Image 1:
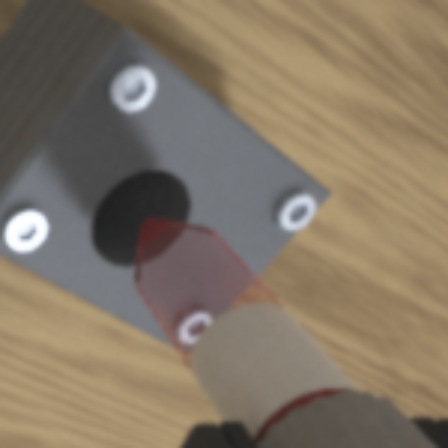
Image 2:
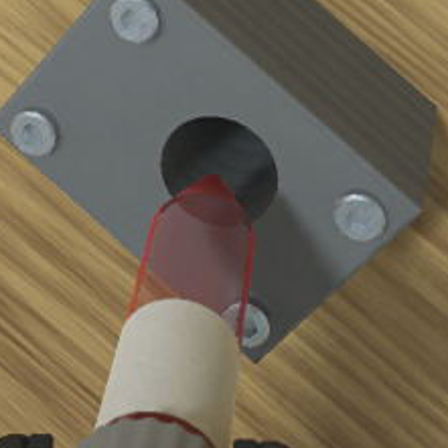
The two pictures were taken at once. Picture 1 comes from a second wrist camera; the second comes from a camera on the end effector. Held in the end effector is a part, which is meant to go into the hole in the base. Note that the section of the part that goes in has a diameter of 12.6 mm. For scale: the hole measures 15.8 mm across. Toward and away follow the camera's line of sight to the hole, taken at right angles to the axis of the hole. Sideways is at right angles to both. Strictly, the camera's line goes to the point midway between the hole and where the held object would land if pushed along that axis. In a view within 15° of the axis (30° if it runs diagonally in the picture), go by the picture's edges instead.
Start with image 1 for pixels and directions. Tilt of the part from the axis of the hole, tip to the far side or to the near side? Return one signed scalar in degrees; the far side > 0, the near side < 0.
6
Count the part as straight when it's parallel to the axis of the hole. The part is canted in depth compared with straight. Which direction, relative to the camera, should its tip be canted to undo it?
Toward the camera
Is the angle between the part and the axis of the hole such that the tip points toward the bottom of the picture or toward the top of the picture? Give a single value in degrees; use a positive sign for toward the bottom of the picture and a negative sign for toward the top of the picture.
-5
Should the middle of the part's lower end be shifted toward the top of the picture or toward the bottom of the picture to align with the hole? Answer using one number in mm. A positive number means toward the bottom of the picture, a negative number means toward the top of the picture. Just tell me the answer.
0.1
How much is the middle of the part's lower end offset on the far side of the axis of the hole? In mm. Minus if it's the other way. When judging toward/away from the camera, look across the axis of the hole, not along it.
-0.1
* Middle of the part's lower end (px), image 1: (150, 228)
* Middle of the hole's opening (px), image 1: (141, 219)
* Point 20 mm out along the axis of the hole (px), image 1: (214, 291)
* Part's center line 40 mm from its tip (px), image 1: (287, 405)
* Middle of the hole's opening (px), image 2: (218, 172)
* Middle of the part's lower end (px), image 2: (213, 184)
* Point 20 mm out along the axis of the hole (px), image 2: (176, 264)
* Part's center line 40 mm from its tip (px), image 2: (164, 426)
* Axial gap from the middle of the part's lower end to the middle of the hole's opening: 2.8 mm
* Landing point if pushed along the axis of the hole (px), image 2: (218, 172)
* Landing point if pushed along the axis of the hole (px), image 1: (141, 219)
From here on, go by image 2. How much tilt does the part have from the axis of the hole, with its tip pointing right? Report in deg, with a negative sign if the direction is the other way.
-7
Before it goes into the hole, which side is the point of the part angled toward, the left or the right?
It's angled toward the left.
